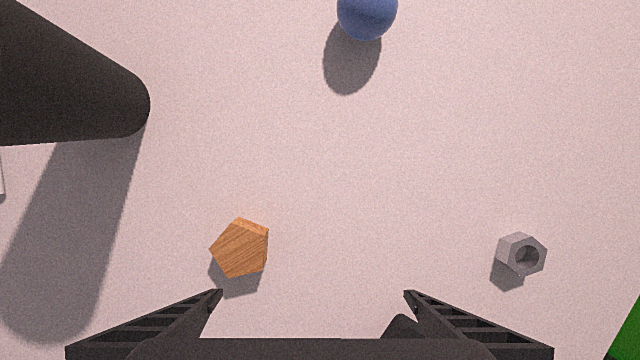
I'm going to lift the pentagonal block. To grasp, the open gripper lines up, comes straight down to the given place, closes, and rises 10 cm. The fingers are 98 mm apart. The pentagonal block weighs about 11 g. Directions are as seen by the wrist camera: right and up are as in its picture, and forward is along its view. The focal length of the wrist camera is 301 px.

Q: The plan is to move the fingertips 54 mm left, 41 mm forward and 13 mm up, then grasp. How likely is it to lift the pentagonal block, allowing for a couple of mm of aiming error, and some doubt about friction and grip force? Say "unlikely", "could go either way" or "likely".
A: likely

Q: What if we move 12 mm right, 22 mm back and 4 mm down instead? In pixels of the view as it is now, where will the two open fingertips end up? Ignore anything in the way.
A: (232, 318) and (440, 319)
